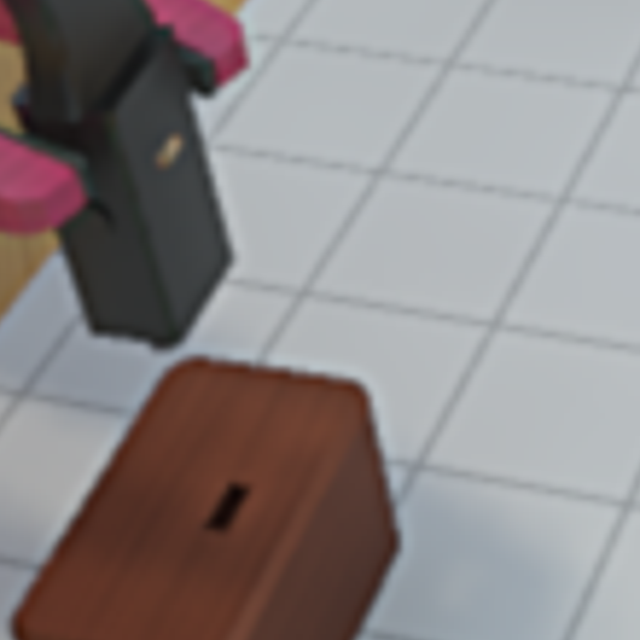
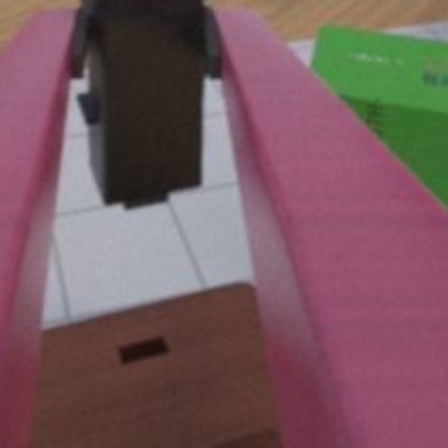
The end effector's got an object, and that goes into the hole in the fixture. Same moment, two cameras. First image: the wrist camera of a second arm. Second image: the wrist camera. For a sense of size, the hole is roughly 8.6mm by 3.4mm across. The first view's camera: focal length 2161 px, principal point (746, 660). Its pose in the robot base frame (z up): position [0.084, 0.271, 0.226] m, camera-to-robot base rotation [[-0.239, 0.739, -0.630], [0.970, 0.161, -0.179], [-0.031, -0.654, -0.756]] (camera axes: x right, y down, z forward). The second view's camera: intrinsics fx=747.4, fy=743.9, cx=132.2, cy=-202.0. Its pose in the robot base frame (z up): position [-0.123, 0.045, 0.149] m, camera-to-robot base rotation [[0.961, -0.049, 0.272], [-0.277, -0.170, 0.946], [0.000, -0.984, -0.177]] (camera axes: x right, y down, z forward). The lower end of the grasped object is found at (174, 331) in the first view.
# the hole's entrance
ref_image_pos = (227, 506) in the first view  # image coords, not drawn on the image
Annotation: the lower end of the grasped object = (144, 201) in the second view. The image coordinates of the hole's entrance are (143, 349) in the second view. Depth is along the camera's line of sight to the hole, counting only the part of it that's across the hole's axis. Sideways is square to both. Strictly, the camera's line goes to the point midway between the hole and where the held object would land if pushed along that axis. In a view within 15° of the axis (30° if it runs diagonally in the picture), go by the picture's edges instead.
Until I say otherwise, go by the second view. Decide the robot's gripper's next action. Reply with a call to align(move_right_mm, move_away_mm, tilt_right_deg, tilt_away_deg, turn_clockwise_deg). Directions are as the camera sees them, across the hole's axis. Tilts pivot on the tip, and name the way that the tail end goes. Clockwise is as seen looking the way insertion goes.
align(-0.1, 0.0, 0, 0, 0)

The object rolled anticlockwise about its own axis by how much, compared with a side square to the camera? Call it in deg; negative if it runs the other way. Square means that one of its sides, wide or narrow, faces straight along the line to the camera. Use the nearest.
17

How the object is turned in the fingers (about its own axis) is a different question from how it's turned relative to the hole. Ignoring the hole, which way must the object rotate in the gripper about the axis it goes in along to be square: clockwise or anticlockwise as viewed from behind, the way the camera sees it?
clockwise

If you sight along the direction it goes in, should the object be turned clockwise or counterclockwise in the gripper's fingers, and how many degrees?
Clockwise, 16 degrees
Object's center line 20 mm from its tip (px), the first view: (132, 193)
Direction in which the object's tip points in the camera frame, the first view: [0.03, 0.65, 0.76]
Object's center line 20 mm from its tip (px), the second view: (144, 94)
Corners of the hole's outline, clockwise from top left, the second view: (117, 347), (163, 335), (169, 351), (122, 364)
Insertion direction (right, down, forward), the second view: [0.00, 0.98, 0.18]
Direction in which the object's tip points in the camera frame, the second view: [0.00, 0.98, 0.18]
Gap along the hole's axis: 29.5 mm
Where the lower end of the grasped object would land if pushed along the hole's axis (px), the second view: (143, 349)
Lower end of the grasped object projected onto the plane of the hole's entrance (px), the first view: (227, 506)
